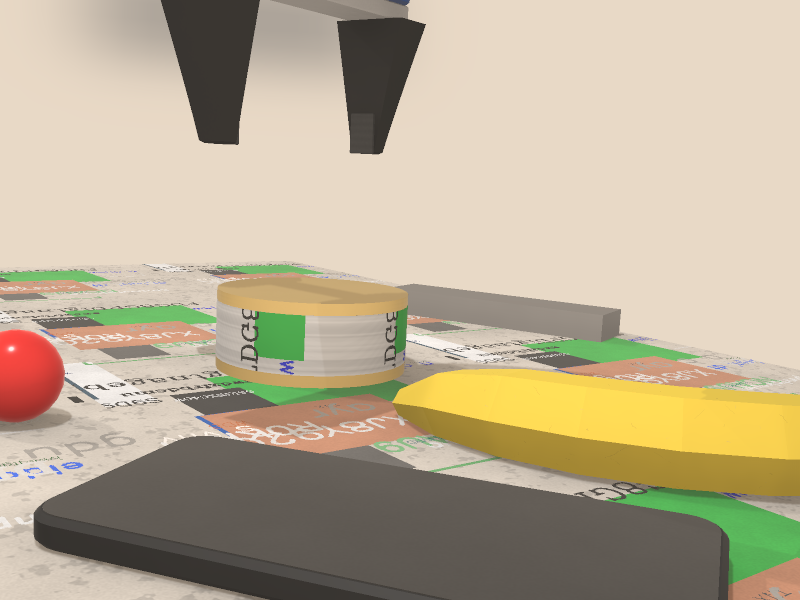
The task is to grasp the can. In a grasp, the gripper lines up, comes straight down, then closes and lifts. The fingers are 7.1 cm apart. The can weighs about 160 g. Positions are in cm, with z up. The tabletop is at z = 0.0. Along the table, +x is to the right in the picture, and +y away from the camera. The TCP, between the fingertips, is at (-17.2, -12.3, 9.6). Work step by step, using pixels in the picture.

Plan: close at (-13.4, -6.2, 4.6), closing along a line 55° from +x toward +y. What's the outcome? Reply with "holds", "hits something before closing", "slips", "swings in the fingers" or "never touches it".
Open fingertips: (350, 280) and (445, 269)
Their height above the table: 4.6 cm
Way in: clear.
Between the pads: nothing. They close 1.1 cm short of it.
Answer: never touches it
